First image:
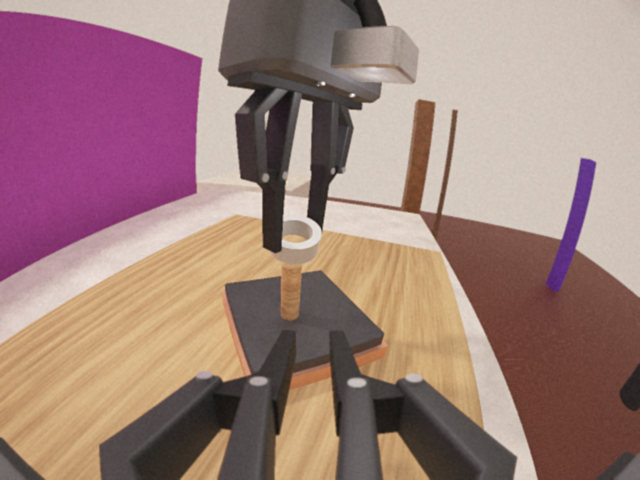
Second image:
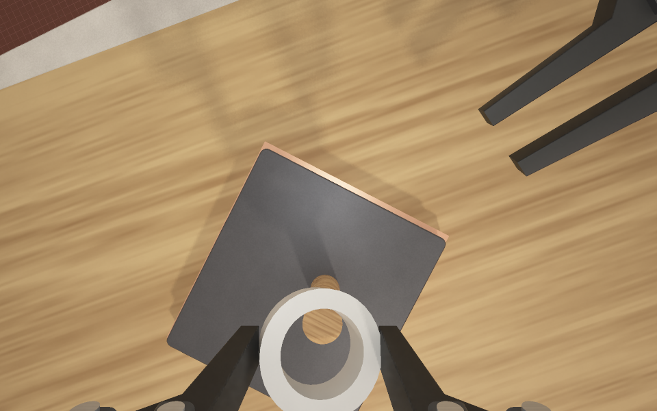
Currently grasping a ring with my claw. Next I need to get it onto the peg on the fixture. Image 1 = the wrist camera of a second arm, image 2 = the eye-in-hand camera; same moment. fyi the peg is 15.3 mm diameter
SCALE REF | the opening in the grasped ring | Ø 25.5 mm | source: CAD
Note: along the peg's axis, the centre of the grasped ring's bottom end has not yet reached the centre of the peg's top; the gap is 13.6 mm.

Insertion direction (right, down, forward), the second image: [0.01, -0.03, 1.00]
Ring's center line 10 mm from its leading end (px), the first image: [294, 235]
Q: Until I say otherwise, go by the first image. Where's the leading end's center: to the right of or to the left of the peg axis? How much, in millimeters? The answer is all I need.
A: 0 mm
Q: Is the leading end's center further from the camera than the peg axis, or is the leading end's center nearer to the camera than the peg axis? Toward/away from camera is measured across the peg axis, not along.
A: Further
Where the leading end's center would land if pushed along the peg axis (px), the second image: [316, 328]
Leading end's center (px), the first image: [293, 246]
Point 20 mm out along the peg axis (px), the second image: [320, 348]
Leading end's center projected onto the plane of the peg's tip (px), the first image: [292, 262]
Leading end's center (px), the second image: [314, 343]
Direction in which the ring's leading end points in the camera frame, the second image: [-0.22, 0.21, 0.95]
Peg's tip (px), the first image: [291, 264]
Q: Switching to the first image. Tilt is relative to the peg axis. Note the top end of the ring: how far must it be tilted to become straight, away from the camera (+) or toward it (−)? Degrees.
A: 19°
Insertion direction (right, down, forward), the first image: [-0.09, 0.93, 0.36]
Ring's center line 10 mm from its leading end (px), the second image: [320, 349]
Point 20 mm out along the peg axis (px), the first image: [293, 239]
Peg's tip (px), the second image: [322, 324]
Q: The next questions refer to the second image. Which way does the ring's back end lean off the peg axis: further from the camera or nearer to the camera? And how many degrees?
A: Nearer, 15 deg
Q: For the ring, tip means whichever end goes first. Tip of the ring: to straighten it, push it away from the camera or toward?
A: Toward
